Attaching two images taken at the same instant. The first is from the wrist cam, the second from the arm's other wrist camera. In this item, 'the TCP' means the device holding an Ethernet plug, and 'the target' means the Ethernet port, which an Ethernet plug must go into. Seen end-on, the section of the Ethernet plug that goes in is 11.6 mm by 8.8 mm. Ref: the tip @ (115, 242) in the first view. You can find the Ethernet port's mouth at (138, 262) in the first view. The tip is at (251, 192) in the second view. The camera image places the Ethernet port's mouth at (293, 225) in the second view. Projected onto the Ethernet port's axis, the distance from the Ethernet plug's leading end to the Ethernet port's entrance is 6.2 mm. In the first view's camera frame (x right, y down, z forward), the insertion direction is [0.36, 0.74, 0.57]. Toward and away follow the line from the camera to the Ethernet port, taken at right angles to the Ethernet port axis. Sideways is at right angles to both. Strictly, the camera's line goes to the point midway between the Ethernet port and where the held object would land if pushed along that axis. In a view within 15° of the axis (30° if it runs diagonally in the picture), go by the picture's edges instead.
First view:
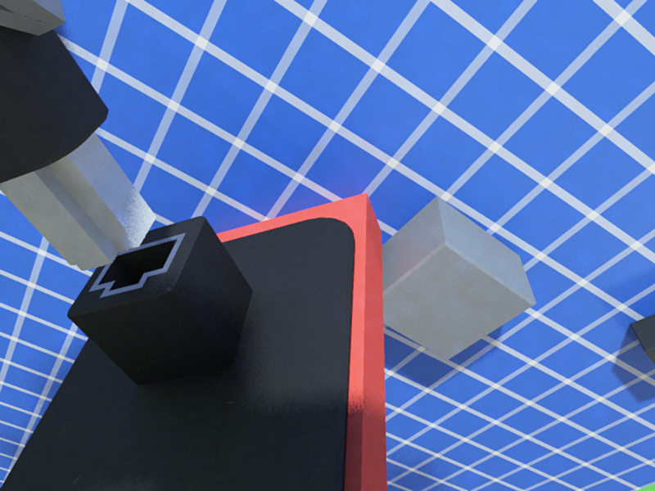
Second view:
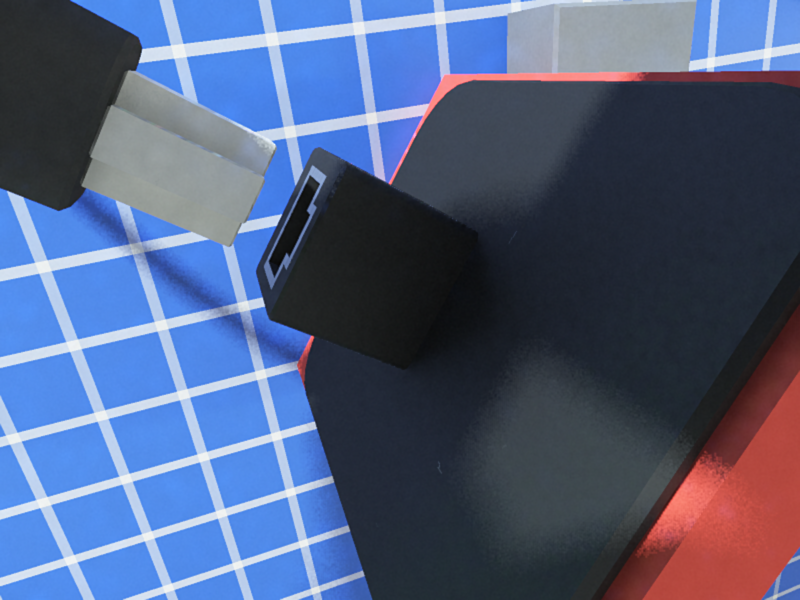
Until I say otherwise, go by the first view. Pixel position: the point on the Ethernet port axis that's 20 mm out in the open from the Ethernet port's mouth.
(49, 152)

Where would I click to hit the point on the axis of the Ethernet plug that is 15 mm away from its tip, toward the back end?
(40, 152)

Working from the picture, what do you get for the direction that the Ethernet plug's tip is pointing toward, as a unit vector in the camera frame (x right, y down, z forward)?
[0.36, 0.74, 0.57]

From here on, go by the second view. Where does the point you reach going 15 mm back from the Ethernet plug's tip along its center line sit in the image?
(106, 125)

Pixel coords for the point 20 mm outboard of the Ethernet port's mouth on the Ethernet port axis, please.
(116, 145)

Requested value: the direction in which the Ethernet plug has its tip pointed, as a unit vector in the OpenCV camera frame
[0.83, 0.36, 0.42]

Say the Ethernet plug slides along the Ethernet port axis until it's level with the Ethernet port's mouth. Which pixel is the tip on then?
(303, 216)

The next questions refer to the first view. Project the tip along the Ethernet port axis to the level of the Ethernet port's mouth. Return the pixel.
(140, 273)

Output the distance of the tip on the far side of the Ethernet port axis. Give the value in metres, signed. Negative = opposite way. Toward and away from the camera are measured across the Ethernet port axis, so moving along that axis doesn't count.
-0.0035

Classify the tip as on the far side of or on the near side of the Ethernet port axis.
Near side

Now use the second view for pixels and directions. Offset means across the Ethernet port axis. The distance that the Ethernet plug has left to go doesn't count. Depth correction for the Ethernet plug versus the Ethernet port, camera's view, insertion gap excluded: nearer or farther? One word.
farther

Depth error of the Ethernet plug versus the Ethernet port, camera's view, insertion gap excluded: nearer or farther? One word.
nearer

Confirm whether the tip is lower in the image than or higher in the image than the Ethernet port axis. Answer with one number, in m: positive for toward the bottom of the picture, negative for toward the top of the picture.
-0.0014

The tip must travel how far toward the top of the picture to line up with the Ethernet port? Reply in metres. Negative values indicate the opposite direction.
-0.0014

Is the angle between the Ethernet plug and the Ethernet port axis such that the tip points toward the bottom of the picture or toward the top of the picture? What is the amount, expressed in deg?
0 degrees
